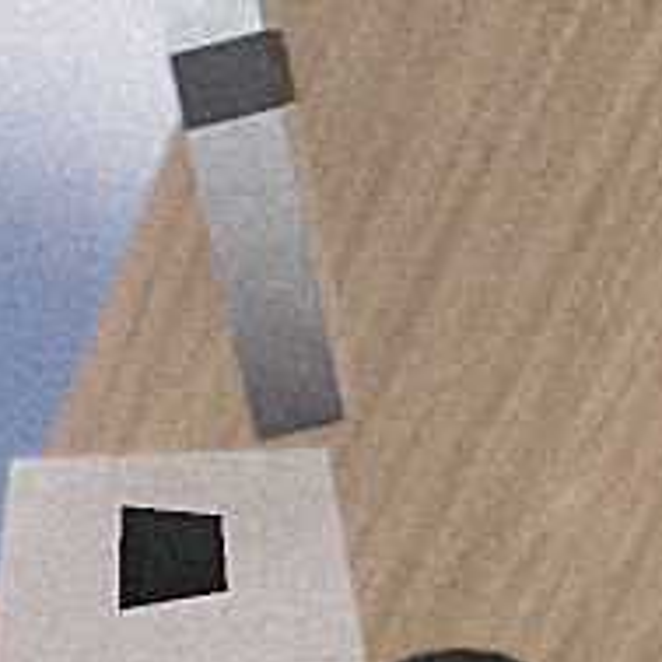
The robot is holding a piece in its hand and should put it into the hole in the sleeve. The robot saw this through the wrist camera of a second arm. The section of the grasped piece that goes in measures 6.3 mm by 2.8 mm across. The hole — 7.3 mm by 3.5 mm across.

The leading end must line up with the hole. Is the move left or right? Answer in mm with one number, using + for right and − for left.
-5

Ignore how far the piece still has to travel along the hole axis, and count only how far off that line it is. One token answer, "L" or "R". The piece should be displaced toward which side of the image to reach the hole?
L

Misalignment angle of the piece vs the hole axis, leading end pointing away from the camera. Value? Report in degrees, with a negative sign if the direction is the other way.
-16

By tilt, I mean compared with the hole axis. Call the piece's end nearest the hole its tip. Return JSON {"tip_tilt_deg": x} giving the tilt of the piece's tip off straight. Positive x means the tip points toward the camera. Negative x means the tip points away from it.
{"tip_tilt_deg": 16}

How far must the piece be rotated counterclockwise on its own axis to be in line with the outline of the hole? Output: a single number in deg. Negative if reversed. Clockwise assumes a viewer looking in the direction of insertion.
9

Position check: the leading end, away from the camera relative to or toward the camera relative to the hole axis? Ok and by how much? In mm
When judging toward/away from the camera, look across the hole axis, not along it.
0 mm

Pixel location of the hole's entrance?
[172, 553]

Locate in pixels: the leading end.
[310, 415]

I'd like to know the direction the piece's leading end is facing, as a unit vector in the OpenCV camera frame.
[0.24, 0.91, 0.33]

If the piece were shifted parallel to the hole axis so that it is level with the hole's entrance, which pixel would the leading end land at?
[309, 548]

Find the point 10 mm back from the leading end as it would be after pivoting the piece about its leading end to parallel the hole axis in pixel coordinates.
[314, 98]

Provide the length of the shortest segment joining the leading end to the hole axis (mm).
5 mm
